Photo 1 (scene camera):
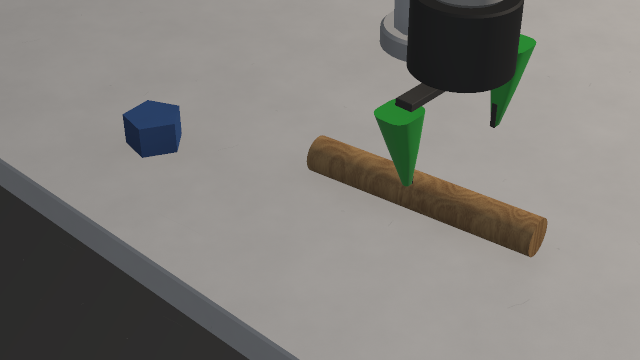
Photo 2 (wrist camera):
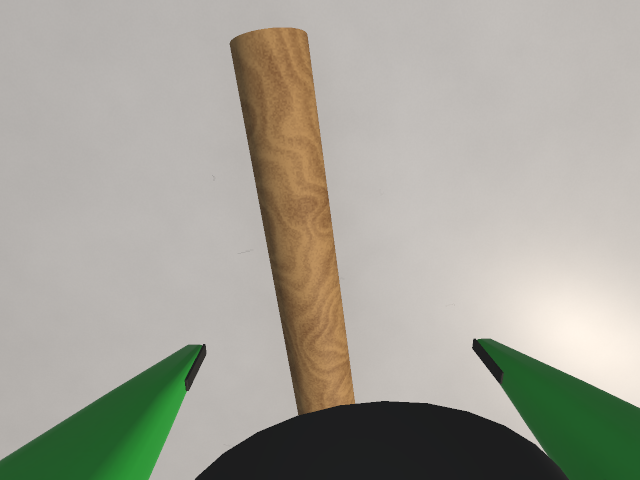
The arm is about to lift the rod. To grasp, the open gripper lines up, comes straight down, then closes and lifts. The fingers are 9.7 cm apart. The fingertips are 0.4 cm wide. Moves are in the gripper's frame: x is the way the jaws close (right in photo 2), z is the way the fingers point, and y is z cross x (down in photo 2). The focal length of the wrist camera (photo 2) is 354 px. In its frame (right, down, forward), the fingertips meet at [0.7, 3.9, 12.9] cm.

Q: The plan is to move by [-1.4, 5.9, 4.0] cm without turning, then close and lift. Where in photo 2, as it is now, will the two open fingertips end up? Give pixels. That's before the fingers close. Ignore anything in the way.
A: [212, 405] and [399, 401]

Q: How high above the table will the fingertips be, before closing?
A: 0.9 cm

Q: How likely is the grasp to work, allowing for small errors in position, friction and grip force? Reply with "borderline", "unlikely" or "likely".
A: likely

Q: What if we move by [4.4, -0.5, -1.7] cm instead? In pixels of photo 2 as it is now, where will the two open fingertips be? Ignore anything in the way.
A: [331, 363] and [635, 357]

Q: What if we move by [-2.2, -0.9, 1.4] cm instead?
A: [158, 308] and [405, 304]

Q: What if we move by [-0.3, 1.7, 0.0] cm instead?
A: [202, 388] and [460, 382]

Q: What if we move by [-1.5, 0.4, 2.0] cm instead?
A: [183, 330] and [414, 326]
